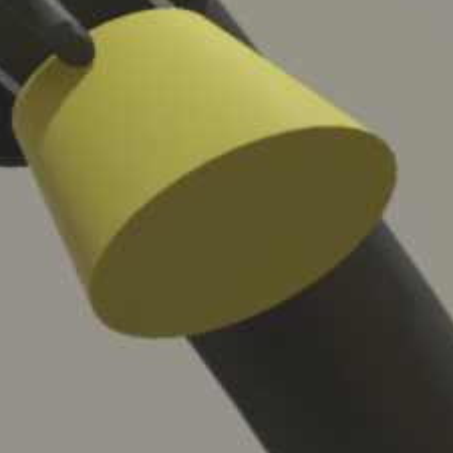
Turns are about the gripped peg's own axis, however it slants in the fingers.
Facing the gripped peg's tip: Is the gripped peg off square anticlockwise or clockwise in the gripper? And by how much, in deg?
Clockwise, 21°

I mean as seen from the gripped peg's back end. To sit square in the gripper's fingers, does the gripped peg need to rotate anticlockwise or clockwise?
Clockwise

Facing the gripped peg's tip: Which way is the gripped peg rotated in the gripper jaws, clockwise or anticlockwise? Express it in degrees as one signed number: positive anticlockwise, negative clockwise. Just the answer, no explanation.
-21
